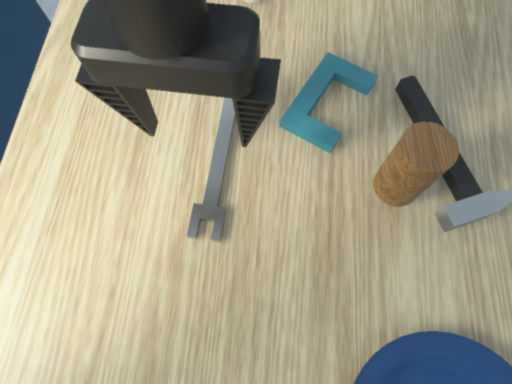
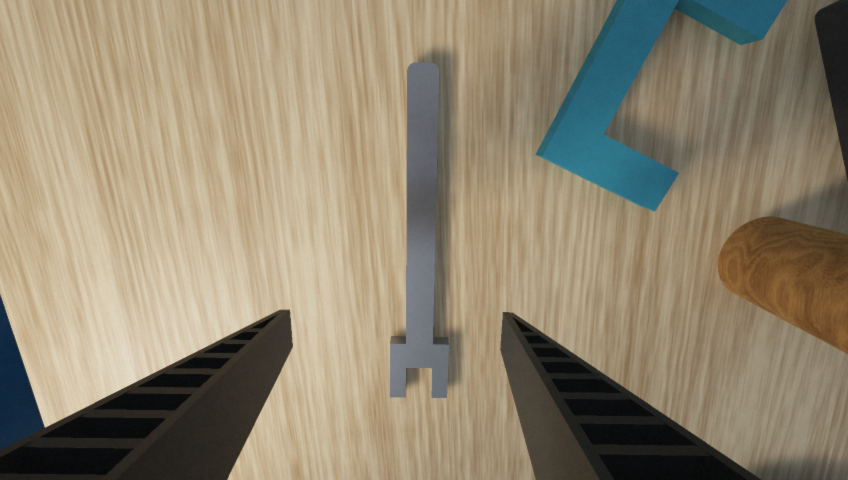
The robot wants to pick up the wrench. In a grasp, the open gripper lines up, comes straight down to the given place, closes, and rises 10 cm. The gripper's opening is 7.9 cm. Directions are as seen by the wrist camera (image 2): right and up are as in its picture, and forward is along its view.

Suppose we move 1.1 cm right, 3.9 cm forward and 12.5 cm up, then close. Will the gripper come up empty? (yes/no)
yes

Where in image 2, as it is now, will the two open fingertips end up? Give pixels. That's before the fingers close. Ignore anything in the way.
(341, 45) and (508, 48)

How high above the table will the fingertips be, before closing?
0.5 cm
